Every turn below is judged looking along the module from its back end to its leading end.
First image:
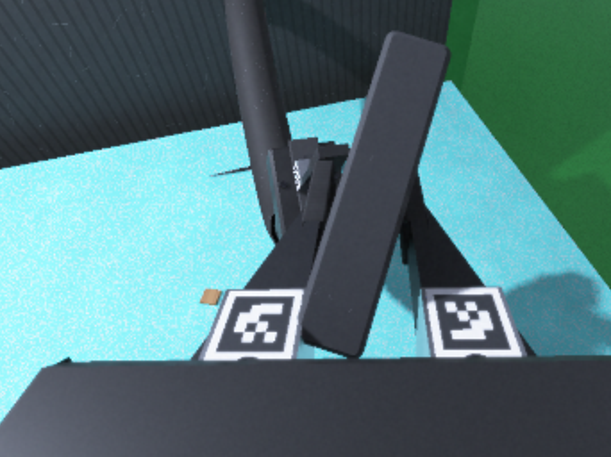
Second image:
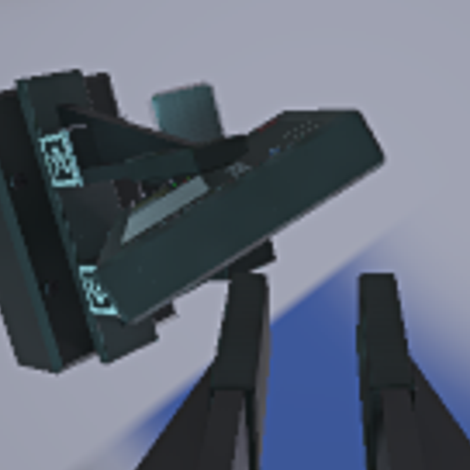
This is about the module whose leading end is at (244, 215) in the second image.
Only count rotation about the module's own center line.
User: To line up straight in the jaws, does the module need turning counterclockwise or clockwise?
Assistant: counterclockwise

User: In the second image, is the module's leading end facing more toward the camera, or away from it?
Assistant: toward
